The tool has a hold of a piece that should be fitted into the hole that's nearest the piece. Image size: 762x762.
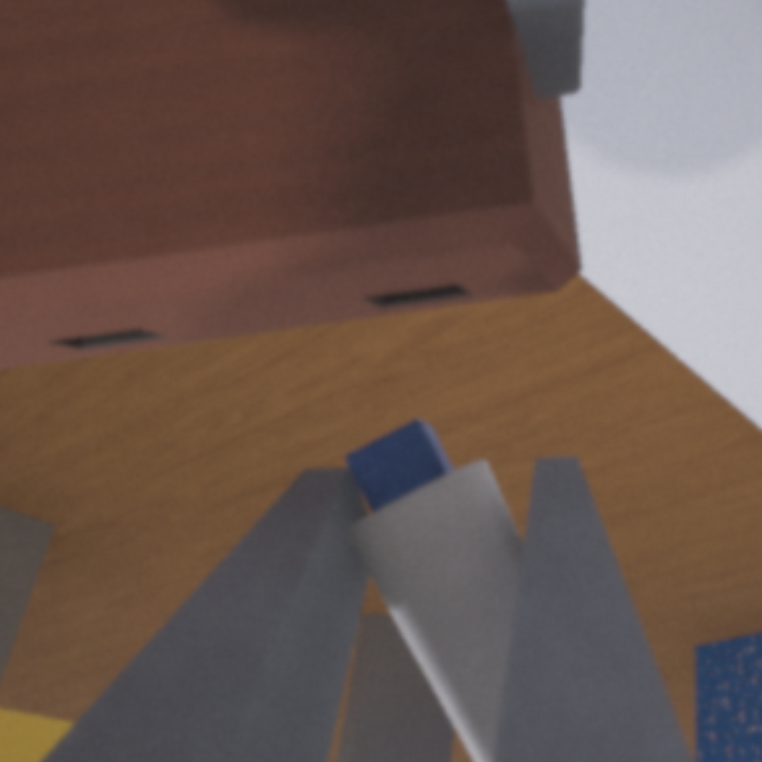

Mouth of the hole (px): [418, 296]
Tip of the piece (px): [387, 438]
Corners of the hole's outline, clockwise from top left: [364, 297], [455, 285], [469, 295], [383, 307]
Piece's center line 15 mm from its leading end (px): [472, 606]
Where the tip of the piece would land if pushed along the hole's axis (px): [372, 315]
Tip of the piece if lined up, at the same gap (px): [434, 427]
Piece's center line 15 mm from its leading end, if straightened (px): [409, 626]
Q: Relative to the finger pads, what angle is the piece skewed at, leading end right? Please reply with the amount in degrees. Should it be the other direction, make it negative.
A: -25
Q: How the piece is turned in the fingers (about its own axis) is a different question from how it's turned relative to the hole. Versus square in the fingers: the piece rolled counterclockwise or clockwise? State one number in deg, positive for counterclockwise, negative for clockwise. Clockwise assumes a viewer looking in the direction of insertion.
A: 1
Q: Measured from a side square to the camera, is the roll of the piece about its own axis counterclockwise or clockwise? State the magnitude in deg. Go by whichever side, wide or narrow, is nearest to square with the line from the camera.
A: Counterclockwise, 12 deg
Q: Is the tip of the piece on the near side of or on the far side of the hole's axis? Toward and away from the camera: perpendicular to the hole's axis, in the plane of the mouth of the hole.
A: Far side
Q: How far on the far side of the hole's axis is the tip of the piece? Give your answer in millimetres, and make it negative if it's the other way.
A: 5
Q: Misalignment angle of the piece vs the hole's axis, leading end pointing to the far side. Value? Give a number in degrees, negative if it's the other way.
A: 9
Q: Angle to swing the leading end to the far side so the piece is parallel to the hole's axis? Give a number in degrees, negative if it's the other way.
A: -9
